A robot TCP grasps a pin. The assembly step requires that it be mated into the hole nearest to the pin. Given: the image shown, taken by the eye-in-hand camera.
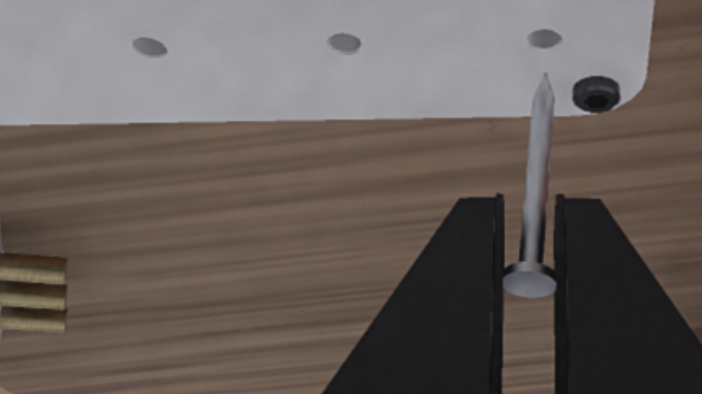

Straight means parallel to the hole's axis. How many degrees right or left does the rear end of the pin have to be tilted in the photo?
4° right.

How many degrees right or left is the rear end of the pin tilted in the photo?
4° left.

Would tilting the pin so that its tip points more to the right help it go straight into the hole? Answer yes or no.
no

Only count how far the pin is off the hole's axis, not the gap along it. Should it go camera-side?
Yes.

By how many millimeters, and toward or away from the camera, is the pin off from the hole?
5.9 mm away from the camera.

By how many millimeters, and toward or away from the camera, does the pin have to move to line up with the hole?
5.9 mm toward the camera.

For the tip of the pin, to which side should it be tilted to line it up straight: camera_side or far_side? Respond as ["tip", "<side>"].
["tip", "camera_side"]
